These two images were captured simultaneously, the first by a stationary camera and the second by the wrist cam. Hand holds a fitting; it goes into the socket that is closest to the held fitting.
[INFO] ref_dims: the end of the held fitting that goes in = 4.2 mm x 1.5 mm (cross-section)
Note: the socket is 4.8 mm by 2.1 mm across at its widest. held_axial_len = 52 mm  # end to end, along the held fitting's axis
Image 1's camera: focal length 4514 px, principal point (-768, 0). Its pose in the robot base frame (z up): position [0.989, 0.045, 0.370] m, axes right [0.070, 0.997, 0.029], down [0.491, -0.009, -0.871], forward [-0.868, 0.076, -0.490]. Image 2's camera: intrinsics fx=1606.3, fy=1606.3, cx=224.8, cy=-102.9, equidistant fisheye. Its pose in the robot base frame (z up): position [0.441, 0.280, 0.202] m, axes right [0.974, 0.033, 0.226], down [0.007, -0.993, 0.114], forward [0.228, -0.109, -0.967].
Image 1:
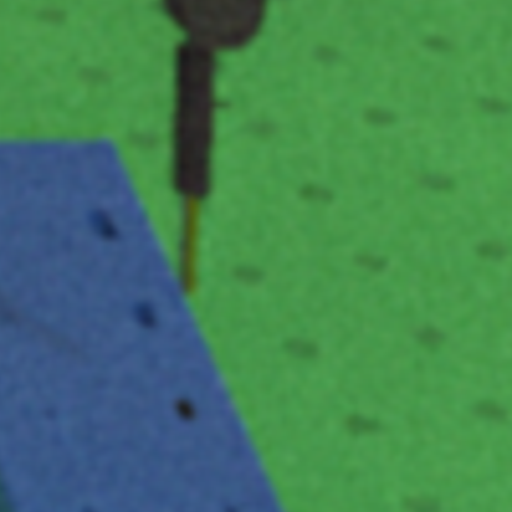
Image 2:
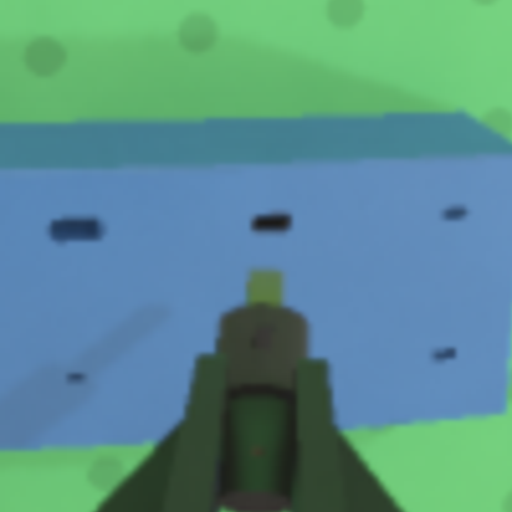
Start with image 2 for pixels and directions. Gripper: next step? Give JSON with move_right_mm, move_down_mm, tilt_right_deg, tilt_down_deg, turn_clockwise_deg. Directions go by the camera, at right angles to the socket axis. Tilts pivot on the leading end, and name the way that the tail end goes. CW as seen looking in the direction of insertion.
{"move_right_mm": 4.9, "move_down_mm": -0.5, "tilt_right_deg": 15, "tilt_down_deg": -1, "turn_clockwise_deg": 0}
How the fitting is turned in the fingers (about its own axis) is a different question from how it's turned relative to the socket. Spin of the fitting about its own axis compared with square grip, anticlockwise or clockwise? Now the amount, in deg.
Hard to tell from this view: probably between 12° clockwise and 25° anticlockwise. I'd look again from closer, or from another side.
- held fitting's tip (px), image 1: (187, 290)
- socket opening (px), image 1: (185, 410)
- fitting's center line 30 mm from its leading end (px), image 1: (195, 76)
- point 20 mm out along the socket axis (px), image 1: (205, 287)
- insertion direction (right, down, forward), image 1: [-0.03, 0.87, 0.49]
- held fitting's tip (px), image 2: (266, 275)
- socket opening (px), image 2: (271, 223)
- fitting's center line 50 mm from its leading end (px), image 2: (255, 492)
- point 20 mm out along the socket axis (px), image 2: (318, 278)
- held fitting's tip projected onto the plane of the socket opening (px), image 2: (232, 230)
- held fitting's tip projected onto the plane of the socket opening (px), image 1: (171, 390)
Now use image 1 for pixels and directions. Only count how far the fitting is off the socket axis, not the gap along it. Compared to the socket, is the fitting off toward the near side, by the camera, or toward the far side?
Toward the far side, 4.4 mm.
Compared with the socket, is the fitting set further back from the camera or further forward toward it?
Further back
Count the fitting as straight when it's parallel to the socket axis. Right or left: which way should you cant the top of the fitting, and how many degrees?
Right, 7 degrees
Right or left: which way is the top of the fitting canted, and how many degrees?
Left, 7 degrees
